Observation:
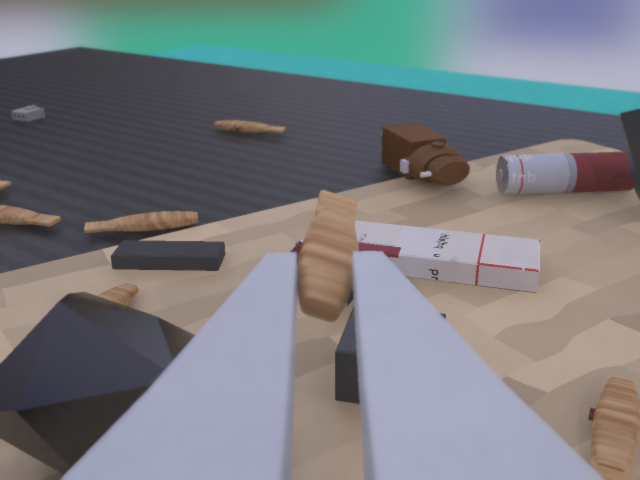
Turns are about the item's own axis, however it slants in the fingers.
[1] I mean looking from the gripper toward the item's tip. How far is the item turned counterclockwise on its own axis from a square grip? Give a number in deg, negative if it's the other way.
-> -18.8

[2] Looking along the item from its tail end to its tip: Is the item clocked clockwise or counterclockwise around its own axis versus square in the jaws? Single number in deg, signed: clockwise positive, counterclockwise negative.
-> 18.8

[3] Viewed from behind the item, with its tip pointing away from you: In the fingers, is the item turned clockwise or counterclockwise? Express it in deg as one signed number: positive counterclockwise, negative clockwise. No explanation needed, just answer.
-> -18.8
